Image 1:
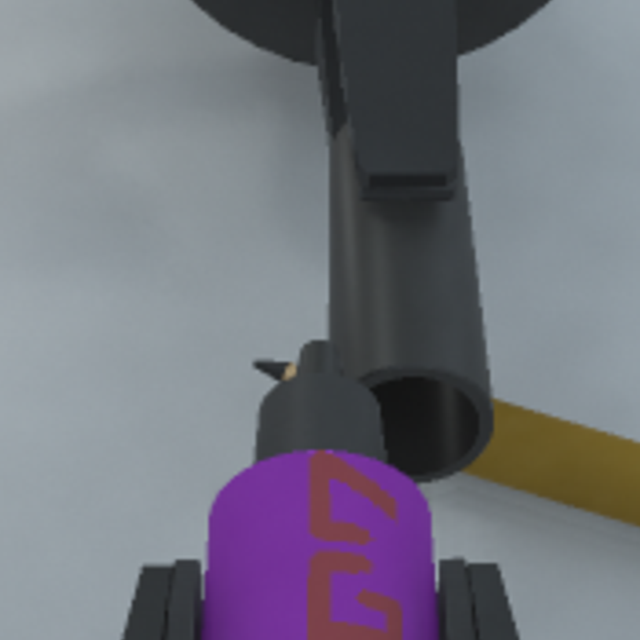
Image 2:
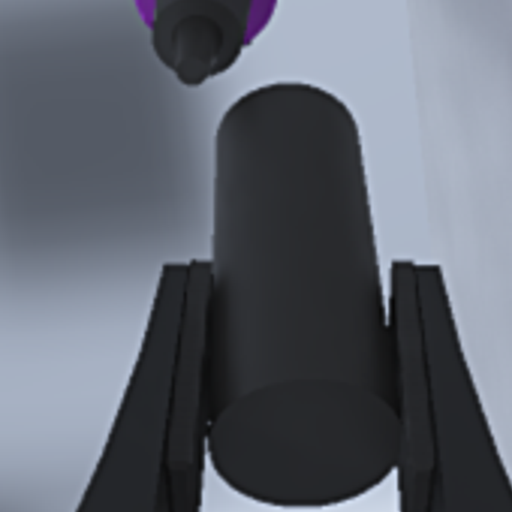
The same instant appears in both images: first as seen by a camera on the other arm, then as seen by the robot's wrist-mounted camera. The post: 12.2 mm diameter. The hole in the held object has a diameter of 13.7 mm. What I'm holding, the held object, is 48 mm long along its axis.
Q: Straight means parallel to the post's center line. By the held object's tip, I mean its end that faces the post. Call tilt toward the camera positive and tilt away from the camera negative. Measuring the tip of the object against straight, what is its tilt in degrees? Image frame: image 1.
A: +3°

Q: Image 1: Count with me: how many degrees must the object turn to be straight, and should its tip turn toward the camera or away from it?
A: 3 degrees, away from the camera.

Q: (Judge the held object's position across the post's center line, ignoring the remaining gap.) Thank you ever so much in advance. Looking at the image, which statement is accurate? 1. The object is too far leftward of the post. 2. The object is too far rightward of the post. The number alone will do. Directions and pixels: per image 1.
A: 2

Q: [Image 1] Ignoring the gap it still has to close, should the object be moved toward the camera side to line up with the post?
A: Yes

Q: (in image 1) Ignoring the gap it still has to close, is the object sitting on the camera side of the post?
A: No

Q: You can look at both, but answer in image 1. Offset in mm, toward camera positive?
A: -11.2 mm
